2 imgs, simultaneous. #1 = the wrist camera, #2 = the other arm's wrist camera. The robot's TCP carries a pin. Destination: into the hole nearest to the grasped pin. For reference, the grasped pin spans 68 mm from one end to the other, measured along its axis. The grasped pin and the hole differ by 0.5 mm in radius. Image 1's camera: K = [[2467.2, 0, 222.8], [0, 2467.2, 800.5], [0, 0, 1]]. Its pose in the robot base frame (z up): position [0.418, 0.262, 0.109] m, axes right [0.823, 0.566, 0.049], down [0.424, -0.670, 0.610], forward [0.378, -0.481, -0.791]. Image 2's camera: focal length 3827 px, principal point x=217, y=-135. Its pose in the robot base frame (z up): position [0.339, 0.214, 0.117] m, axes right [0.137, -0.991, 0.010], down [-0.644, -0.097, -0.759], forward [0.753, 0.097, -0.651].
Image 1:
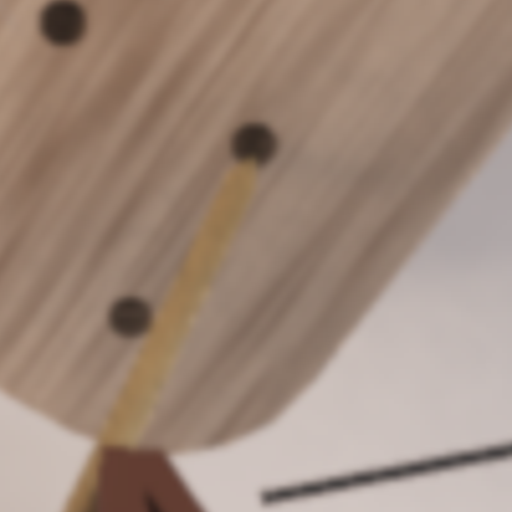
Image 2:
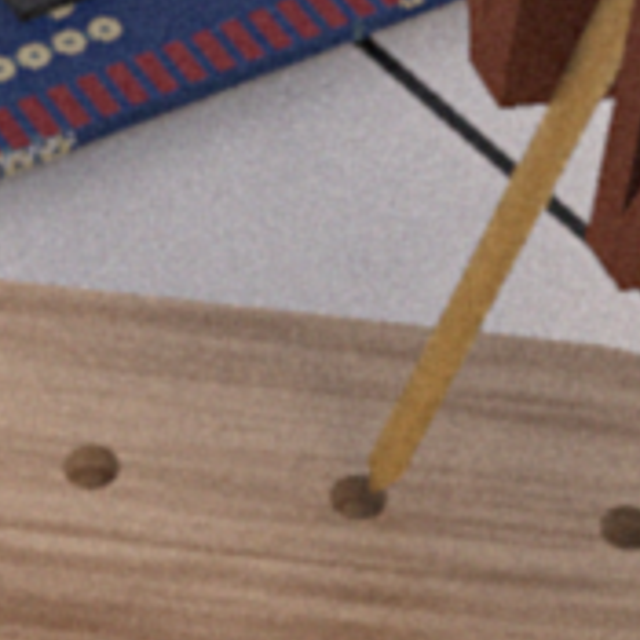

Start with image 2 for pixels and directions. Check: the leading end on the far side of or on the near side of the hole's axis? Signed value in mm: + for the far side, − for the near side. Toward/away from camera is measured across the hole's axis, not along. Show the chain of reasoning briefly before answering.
Image 2: leading end at x=373, y=491, hole at x=358, y=497
Image 1: leading end at x=252, y=158, hole at x=254, y=145
Let g be the gap along the axis, d the offset away from image 2's camera, and s the offset to the right in image 2
s ≈ 0.7 mm
In image 2 it looks 0.3 mm out along the axis: 0.64 g + 0.77 d = 0.3
In image 1 it looks -0.2 mm across the axis (right is positive): 0.77 d - 0.63 s = -0.2
Solving: g = 0.1 mm, d = 0.3 mm
Answer: 0.3

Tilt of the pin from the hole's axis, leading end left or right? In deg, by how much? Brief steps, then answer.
Leading end at x=373, y=491
30 mm back along its center line: x=547, y=154
If it were straight, that would be at x=399, y=21
The difference has a component of 153.2 px right
At about 24.34 px/mm, that's 153.2 / 24.34 = 6.3 mm
Its tail end leans asin(6.3 / 30) = 12° that way, so its leading end points left
Answer: 12° left

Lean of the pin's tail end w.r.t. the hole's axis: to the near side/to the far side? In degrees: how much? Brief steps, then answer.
Leading end at x=373, y=491
30 mm back along its center line: x=547, y=154
If it were straight, that would be at x=399, y=21
The difference has a component of 101.1 px to the near side
At about 16.83 px/mm, that's 101.1 / 16.83 = 6.0 mm
Its tail end leans asin(6.0 / 30) = 12° that way, so its leading end points to the far side
Answer: 12° to the near side
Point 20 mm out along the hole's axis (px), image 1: x=278, y=306
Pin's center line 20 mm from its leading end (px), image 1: x=163, y=344
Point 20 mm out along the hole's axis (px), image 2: x=373, y=197
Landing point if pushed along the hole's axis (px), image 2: x=372, y=493
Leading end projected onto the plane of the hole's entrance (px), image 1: x=251, y=157
